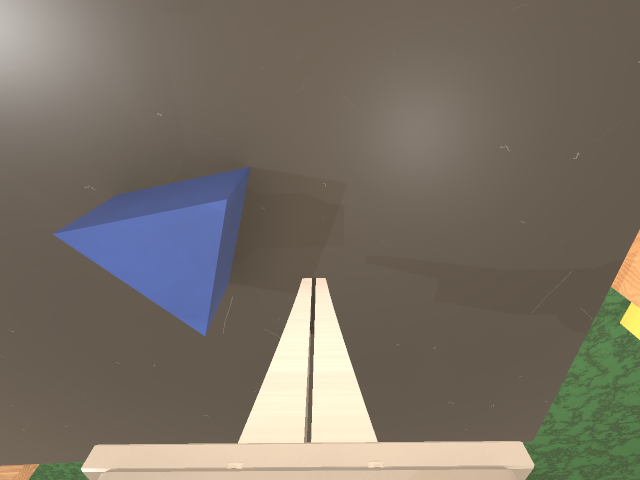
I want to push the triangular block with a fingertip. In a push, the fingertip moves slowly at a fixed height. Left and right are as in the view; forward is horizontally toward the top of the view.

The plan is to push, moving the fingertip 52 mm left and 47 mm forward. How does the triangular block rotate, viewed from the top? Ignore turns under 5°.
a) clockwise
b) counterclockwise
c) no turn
b

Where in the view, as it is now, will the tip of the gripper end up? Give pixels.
(194, 194)

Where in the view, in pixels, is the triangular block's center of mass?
(183, 238)
